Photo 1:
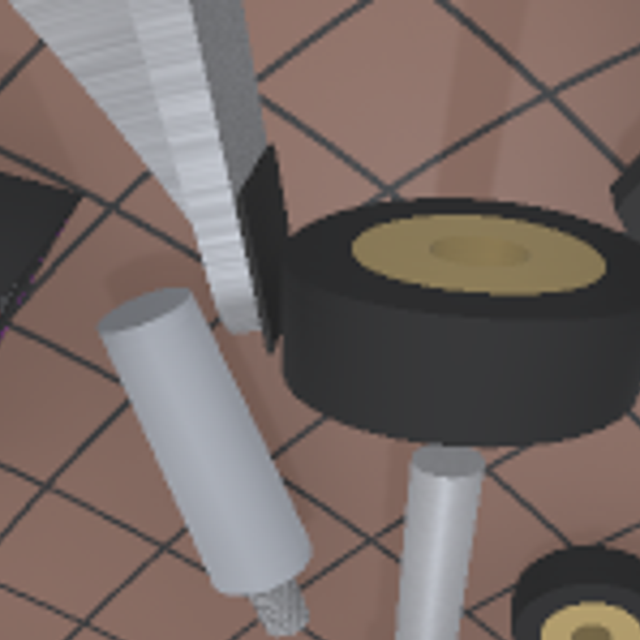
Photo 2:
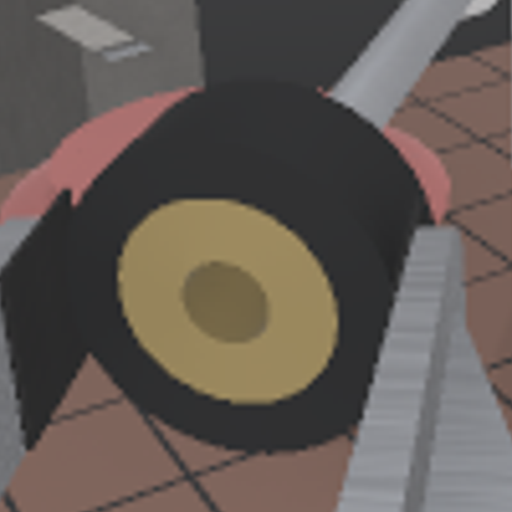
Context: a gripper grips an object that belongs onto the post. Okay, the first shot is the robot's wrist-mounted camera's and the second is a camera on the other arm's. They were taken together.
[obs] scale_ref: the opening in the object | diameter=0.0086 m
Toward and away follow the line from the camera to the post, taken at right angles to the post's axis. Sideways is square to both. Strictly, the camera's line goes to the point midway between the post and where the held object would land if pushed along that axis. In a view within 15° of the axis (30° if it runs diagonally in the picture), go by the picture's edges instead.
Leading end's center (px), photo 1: (461, 371)
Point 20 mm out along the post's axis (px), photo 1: (470, 304)

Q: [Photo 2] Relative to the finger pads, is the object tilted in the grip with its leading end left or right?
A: Right

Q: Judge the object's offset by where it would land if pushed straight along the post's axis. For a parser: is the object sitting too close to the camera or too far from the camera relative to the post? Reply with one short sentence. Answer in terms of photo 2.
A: It is too far from the camera.

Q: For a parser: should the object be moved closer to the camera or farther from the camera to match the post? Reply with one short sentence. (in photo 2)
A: It should be moved closer to the camera.
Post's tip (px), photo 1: (448, 460)
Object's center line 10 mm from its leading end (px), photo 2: (244, 277)
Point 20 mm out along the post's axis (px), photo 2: (246, 257)
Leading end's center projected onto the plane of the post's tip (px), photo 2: (314, 181)
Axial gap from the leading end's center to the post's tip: 10.8 mm
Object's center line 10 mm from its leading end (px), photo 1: (473, 291)
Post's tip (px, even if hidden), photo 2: (314, 166)
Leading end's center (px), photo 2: (280, 228)
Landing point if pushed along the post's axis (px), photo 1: (450, 452)
